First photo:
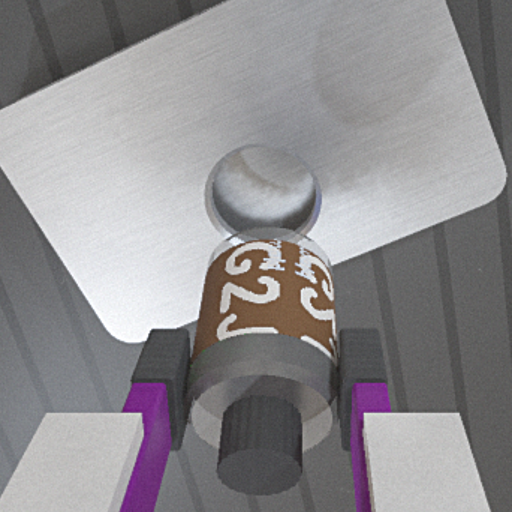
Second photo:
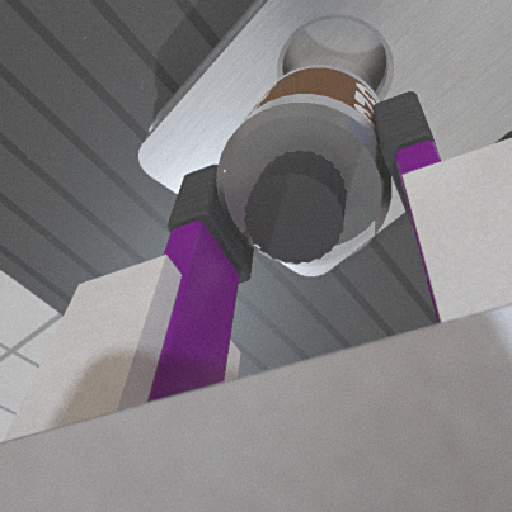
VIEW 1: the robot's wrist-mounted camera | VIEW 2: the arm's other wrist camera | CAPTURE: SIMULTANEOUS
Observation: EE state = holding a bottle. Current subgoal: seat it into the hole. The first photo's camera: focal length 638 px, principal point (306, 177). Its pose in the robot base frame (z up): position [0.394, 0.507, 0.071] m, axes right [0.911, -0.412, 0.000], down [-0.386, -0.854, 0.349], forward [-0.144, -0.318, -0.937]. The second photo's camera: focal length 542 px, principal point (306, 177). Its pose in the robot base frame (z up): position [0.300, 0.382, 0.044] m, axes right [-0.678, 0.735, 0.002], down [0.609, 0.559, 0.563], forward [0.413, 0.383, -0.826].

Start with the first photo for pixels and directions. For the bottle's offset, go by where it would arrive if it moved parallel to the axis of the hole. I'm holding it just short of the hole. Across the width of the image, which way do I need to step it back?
To the left.

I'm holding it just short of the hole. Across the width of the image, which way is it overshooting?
To the right.

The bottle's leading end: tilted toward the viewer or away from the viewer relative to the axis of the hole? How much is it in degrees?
Toward, 14°

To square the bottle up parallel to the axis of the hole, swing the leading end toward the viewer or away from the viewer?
Away

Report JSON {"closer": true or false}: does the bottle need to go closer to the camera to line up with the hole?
{"closer": true}

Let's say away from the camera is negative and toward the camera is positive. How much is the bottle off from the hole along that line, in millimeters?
-3.4 mm
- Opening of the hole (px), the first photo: (262, 199)
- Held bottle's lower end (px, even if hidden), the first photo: (270, 270)
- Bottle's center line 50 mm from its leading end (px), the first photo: (261, 434)
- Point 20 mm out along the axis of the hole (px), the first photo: (258, 224)
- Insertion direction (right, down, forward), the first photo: [0.00, -0.35, 0.94]
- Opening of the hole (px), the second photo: (335, 72)
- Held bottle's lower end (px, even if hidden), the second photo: (321, 127)
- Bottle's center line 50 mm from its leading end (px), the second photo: (299, 200)
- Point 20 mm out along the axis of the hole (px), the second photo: (338, 99)
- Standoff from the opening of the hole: 41.2 mm
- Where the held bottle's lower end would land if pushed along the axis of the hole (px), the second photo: (318, 67)
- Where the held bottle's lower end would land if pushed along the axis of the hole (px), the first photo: (276, 210)

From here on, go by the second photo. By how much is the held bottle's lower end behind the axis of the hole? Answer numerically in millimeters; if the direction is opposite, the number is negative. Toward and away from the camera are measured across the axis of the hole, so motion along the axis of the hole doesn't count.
-2.6

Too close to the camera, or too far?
Too close.
